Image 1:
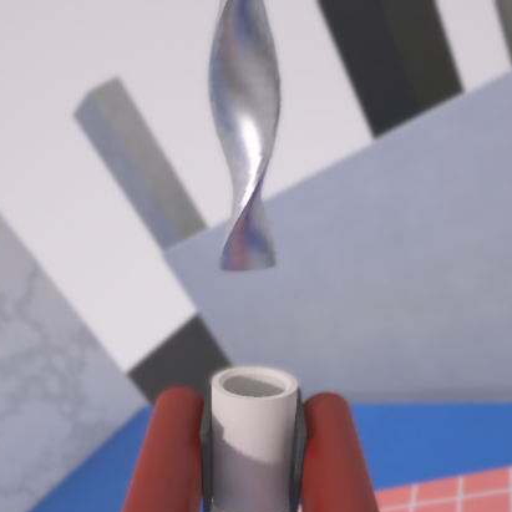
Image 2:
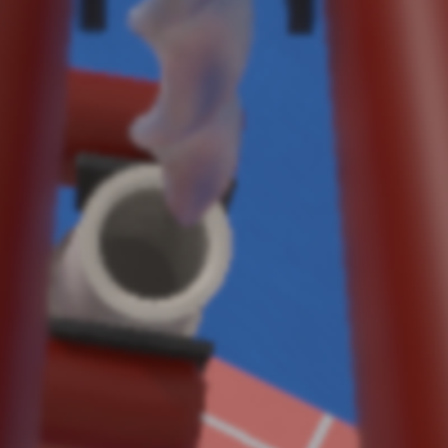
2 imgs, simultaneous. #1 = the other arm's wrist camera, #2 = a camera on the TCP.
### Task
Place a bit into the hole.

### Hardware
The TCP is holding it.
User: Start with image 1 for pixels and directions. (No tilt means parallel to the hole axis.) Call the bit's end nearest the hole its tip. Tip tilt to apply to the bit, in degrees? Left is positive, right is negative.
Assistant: +3°
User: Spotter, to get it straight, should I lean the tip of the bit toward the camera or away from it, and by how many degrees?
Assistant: Toward the camera, 9°
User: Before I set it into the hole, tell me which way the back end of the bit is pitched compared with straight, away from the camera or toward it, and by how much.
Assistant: Toward the camera by 9°
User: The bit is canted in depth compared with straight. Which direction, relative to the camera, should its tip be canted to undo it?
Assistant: Toward the camera
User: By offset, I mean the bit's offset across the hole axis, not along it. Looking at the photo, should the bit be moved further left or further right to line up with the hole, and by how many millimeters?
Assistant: Further right, 2 mm
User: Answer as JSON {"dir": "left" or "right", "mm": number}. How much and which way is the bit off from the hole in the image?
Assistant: {"dir": "left", "mm": 2}
